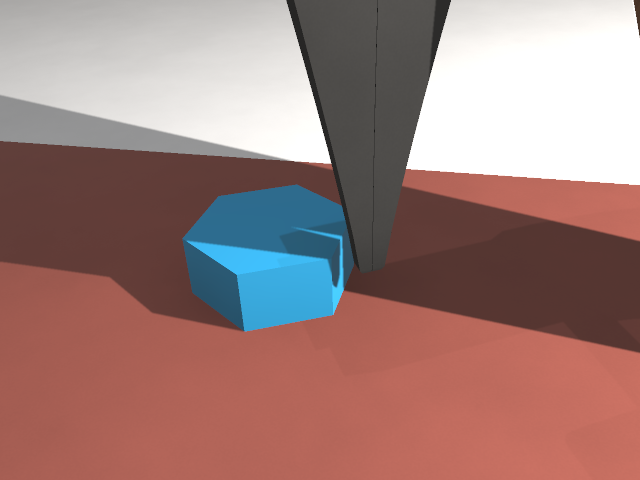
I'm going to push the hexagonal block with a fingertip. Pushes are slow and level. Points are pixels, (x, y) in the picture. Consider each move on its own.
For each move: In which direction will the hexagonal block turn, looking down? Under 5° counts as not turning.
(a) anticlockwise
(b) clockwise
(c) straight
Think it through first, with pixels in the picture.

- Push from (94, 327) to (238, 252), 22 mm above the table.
Center of mass: (272, 252)
The line of the push goes through the center of mass.
That leaves almost no lever to turn it.
Answer: c

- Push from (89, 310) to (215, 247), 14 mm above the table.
Center of mass: (272, 252)
Looking along the push, its line passes 22 mm left of the center of mass.
Pushing on the left turns it clockwise.
Answer: b

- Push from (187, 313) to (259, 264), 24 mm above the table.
Center of mass: (272, 252)
Looking along the push, its line passes 12 mm right of the center of mass.
Pushing on the right turns it counterclockwise.
Answer: a
